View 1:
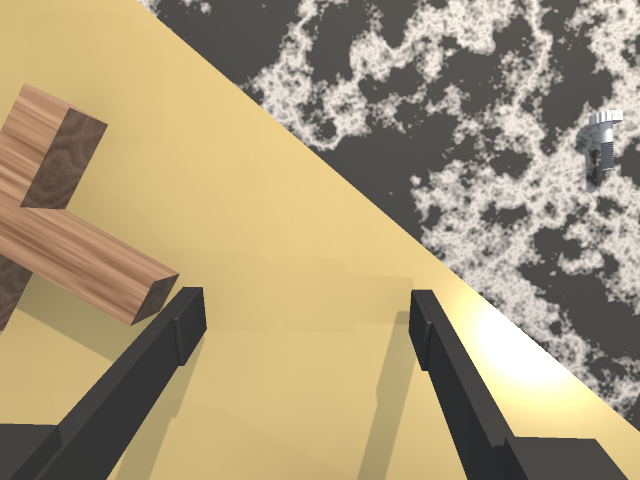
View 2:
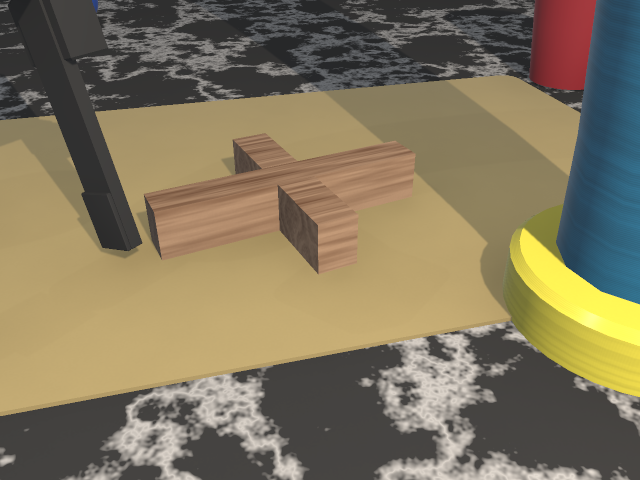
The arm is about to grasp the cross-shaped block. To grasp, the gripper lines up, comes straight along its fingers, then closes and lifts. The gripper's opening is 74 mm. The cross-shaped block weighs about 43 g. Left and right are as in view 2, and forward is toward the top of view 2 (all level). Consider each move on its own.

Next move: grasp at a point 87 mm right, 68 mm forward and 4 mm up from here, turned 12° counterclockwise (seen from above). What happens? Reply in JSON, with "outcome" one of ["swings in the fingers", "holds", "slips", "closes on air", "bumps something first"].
{"outcome": "holds"}

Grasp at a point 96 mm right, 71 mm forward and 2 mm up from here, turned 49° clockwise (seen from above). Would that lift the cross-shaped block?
No.

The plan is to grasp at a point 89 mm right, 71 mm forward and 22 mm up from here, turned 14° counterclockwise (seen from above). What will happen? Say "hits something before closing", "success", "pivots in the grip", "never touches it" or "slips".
never touches it

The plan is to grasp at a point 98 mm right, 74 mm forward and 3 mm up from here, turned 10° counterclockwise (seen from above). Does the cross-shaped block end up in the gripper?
Yes.

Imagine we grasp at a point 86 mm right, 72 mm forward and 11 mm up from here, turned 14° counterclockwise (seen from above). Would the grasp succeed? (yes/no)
yes

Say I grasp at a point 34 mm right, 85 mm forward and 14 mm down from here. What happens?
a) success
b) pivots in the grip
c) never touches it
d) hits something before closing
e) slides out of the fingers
d

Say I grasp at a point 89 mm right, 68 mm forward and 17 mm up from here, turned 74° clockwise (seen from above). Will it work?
No.

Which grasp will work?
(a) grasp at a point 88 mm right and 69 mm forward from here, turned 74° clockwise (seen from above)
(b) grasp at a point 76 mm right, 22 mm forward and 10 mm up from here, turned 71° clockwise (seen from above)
(a)

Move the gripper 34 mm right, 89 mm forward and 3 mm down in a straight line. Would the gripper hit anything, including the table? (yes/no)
yes

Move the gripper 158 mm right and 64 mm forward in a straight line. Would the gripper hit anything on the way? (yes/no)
yes
